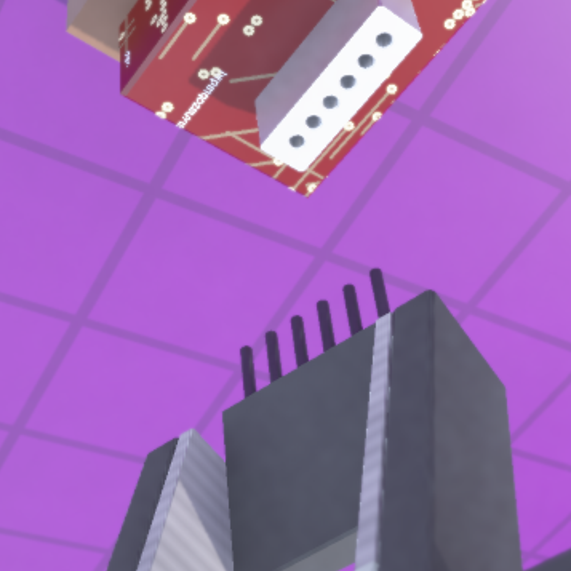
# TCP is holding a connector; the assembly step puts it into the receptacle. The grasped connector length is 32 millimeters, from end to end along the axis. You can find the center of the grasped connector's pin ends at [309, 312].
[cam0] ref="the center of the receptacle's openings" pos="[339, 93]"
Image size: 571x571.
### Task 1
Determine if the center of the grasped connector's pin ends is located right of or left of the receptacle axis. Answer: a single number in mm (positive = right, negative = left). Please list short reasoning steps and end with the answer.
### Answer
Tip at [309, 312], receptacle at [339, 93]
Gap along the axis ≈ 31.0 mm
Pushed straight in, it lands at [283, 142]
Its miss has a component of 63.5 px left
Scale that way ≈ 8.07 px/mm
Offset = 63.5 / 8.07 = 7.9 mm
Answer: -7.9
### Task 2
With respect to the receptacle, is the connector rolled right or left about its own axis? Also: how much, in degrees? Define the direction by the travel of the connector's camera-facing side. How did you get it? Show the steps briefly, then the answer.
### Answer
Across its tip, its midline runs from [242, 352] to [379, 270]
Matched to the receptacle, that would run from [260, 362] to [362, 257]
So it's rolled about 17° right
Answer: 17° right
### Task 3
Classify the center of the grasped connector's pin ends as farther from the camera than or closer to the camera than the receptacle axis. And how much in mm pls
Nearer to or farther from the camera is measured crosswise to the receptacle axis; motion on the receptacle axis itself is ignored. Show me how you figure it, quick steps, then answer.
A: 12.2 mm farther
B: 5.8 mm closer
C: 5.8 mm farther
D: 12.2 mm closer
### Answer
Tip at [309, 312], receptacle at [339, 93]
Gap along the axis ≈ 31.0 mm
Pushed straight in, it lands at [283, 142]
Its miss has a component of 39.9 px farther from the camera
Scale that way ≈ 6.84 px/mm
Offset = 39.9 / 6.84 = 5.8 mm
Answer: C
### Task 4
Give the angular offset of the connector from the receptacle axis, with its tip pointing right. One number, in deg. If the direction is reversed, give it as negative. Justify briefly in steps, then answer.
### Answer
Tip at [309, 312]
30 mm back along its center line: [343, 535]
If it were straight, that would be at [343, 535]
The difference has a component of 0.5 px left
At about 10.87 px/mm, that's 0.5 / 10.87 = 0.0 mm
Its back end leans asin(0.0 / 30) = 0° that way
Answer: 0
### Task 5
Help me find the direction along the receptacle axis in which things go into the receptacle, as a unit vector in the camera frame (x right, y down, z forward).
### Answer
[-0.19, -0.75, 0.64]
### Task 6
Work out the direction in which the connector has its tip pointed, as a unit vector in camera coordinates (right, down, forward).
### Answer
[-0.19, -0.75, 0.64]
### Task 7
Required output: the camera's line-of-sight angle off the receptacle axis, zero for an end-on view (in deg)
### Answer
34
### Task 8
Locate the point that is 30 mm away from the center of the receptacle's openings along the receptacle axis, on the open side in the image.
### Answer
[373, 253]
